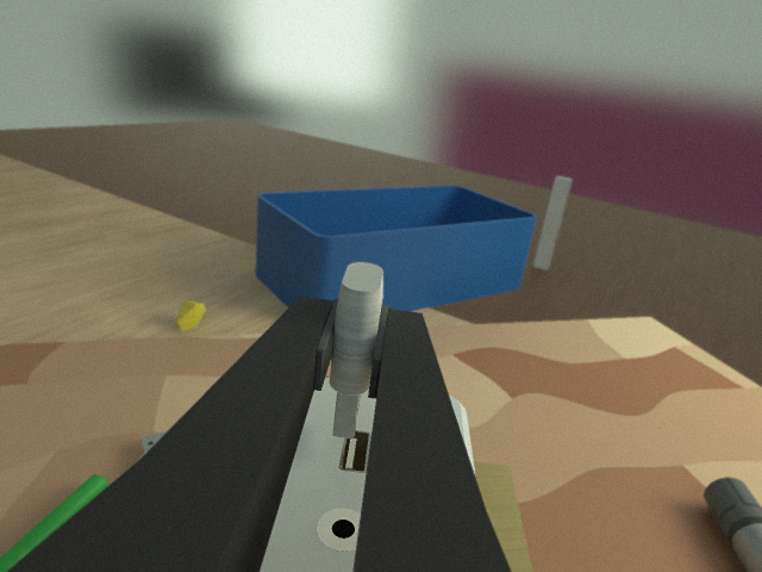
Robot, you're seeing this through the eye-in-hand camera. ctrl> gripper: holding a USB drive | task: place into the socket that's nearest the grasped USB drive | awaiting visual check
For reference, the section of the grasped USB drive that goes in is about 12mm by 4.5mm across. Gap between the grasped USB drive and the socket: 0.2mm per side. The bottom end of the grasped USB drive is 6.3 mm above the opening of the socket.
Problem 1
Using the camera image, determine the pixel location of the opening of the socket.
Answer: x=355, y=450
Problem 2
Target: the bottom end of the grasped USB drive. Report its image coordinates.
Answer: x=346, y=420
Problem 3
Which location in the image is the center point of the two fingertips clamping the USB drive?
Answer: x=359, y=319
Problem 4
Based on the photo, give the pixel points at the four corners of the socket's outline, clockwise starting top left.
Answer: x=348, y=430, x=369, y=433, x=364, y=471, x=340, y=468
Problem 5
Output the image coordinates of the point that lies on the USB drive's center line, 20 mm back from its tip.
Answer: x=355, y=339
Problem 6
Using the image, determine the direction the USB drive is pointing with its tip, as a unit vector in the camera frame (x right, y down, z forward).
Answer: [-0.12, 0.91, 0.40]
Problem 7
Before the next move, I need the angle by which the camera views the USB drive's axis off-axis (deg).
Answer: 52.4°
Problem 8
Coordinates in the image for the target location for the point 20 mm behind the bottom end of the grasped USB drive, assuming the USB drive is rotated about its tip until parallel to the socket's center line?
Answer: x=355, y=339
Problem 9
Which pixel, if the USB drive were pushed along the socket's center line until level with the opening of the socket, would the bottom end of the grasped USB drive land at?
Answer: x=344, y=443
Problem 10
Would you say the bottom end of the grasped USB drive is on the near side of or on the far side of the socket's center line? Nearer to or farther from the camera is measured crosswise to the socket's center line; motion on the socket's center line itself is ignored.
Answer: Far side
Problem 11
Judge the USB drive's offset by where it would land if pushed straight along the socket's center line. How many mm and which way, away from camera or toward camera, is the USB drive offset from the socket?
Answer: 1.8 mm away from the camera.
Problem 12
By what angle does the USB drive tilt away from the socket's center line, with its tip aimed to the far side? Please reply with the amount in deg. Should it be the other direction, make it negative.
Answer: 0.0
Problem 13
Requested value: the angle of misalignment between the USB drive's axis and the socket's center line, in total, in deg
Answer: 0.0°
